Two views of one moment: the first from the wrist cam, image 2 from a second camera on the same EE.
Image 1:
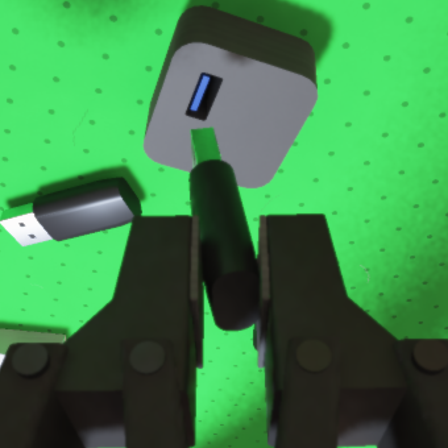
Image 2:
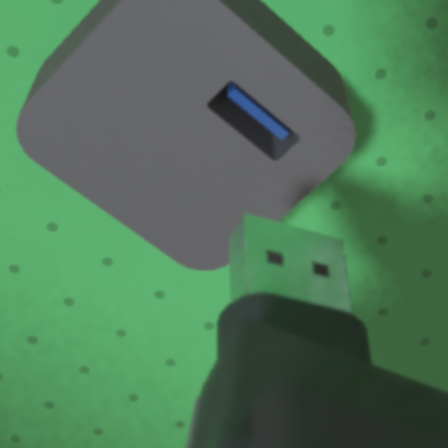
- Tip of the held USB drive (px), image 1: [203, 153]
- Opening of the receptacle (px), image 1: [203, 97]
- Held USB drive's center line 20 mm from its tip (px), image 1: [218, 221]
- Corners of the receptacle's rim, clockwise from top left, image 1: [201, 71], [223, 78], [205, 121], [184, 115]
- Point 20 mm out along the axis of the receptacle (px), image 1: [198, 159]
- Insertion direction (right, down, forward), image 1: [0.03, -0.78, 0.62]
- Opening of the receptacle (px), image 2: [254, 122]
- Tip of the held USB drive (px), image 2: [286, 238]
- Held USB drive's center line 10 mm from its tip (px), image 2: [291, 309]
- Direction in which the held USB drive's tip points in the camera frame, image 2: [-0.08, -0.68, 0.73]
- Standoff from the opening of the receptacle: 22.6 mm
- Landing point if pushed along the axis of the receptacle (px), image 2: [278, 140]
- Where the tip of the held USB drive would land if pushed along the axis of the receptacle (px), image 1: [209, 82]
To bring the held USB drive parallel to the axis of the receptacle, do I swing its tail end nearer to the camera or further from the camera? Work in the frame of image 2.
Nearer
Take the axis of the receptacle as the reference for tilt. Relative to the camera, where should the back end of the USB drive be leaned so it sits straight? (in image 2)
Toward the camera
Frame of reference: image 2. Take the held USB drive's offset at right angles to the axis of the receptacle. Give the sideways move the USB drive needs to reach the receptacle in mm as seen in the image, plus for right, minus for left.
-3.1 mm
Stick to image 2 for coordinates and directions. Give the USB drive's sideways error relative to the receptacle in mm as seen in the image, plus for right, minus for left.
+3.1 mm
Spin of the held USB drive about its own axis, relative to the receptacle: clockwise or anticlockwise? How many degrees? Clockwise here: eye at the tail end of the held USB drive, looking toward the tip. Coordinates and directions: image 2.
20° anticlockwise
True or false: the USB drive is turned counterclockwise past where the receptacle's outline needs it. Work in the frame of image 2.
True
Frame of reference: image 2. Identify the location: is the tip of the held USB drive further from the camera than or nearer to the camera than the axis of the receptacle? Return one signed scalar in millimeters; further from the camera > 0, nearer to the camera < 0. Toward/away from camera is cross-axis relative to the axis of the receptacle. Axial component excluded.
2.9
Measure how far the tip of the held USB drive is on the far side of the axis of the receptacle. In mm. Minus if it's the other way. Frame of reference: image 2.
2.9
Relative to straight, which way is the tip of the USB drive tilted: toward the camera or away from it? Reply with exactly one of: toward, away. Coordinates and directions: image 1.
away
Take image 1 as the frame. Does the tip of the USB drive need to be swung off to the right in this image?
Yes.
